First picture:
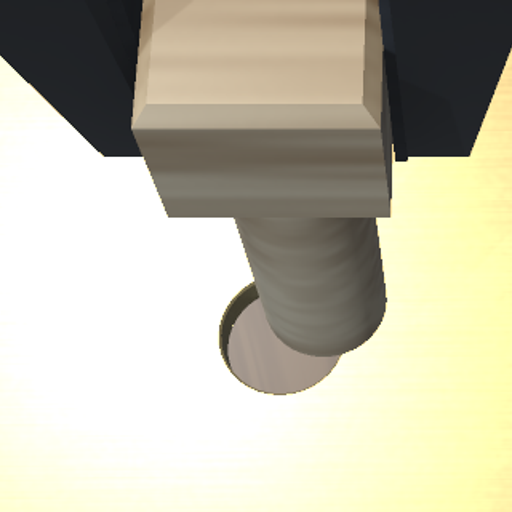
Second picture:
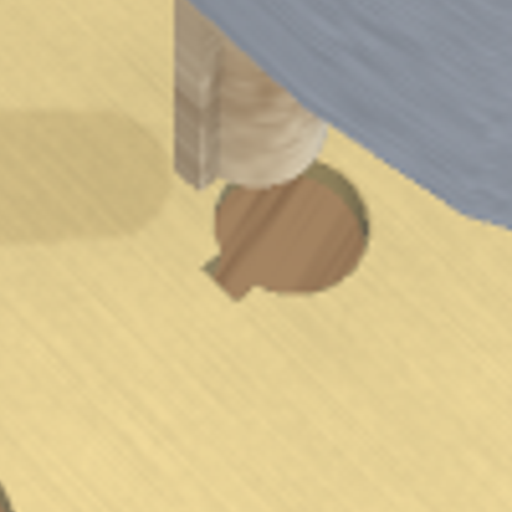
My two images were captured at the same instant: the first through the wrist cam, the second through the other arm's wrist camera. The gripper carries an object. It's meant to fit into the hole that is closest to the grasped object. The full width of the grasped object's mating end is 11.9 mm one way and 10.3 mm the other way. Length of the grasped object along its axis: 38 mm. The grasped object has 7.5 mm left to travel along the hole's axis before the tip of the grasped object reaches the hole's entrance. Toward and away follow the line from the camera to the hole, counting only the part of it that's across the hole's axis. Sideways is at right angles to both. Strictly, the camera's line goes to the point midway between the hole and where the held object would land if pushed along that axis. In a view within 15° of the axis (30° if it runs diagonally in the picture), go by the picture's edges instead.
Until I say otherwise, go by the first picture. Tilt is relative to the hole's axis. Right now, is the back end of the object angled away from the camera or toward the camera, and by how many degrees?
Away from the camera, 4 degrees
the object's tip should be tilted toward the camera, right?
no
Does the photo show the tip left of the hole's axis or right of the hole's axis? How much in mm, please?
4.5 mm right
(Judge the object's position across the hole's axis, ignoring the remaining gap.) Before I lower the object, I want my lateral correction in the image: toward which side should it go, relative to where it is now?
The left.
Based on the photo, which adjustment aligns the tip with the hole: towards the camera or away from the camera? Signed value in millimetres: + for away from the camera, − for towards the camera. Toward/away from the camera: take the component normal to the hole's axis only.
2.1
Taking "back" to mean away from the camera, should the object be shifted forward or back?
back
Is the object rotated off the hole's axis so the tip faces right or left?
Left
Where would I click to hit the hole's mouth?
x=282, y=333
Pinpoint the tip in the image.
x=326, y=303
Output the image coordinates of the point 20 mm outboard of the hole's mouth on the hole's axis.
x=239, y=241
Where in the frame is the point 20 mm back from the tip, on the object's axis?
x=297, y=178
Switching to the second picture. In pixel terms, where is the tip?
x=255, y=124
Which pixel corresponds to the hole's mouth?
x=291, y=221
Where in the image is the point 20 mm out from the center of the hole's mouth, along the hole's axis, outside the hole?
x=323, y=86
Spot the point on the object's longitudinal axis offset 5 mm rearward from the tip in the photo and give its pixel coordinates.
x=257, y=91
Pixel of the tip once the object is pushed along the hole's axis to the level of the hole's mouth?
x=245, y=174
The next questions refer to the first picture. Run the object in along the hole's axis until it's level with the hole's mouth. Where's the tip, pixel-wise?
x=337, y=334
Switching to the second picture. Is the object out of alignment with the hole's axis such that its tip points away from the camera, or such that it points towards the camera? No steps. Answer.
Away
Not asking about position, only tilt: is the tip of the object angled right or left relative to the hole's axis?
Right
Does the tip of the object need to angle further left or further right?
Further left
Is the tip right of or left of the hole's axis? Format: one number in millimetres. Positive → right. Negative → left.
-4.0
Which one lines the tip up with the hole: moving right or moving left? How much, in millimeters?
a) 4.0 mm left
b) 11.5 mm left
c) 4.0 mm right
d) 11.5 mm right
c
